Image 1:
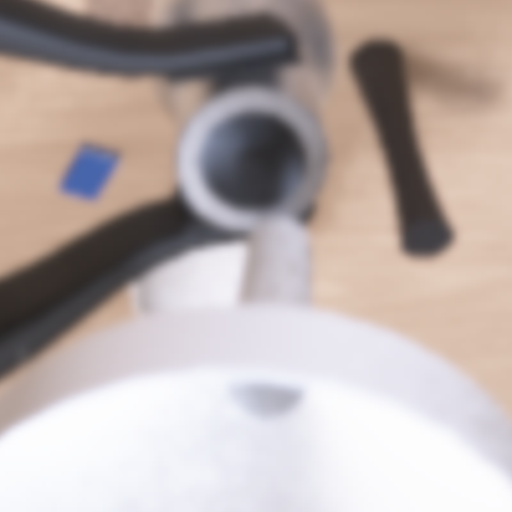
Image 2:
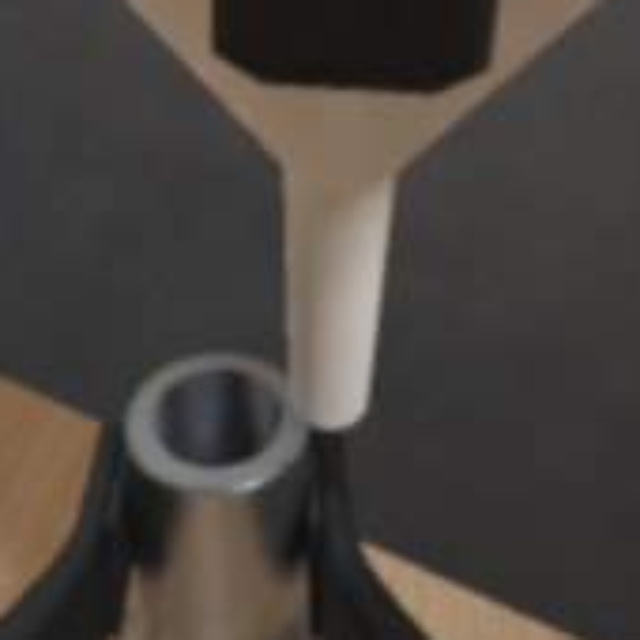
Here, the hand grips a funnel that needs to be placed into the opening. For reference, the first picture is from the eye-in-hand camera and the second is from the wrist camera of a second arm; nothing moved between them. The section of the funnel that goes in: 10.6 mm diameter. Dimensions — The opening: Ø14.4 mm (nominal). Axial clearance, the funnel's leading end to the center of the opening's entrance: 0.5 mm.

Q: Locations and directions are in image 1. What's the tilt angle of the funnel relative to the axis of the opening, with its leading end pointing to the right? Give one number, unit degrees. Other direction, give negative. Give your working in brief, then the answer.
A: Leading end at (279, 246)
50 mm back along its center line: (257, 480)
If it were straight, that would be at (306, 471)
The difference has a component of 49.8 px to the left
At about 10.33 px/mm, that's 49.8 / 10.33 = 4.8 mm
Its back end leans asin(4.8 / 50) = 6° that way, so its leading end points to the right
Final answer: 6
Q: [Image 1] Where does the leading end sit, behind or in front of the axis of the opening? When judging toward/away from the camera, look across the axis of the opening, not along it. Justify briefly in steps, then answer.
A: Image 1: leading end at (279, 246), opening at (252, 161)
Image 2: leading end at (328, 396), opening at (217, 415)
Let g be the gap along the axis, d the offset away from image 1's camera, and s the offset to the right in image 1
s ≈ 2.2 mm
In image 1 it looks 11.5 mm out along the axis: 0.37 g + 0.93 d - 0.02 s = 11.5
In image 2 it looks 1.3 mm out along the axis: 0.71 g - 0.05 d + 0.7 s = 1.3
Solving: g = 0.5 mm, d = 12.2 mm
Final answer: behind
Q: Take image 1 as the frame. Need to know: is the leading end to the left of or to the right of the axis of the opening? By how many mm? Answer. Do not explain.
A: 2.2 mm right
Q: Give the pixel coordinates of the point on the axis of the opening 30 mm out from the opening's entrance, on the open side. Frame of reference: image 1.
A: (262, 264)
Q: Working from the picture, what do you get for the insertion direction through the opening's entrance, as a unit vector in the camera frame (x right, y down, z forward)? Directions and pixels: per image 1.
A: [-0.12, -0.24, 0.96]
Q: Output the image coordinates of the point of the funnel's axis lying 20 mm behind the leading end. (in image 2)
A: (335, 260)
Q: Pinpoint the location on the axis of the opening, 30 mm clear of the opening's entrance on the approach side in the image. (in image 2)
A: (210, 181)
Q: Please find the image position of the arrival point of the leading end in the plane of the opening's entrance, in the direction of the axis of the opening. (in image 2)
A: (328, 400)
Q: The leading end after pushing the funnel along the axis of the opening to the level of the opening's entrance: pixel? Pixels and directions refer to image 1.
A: (278, 245)
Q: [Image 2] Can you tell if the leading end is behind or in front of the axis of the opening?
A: behind
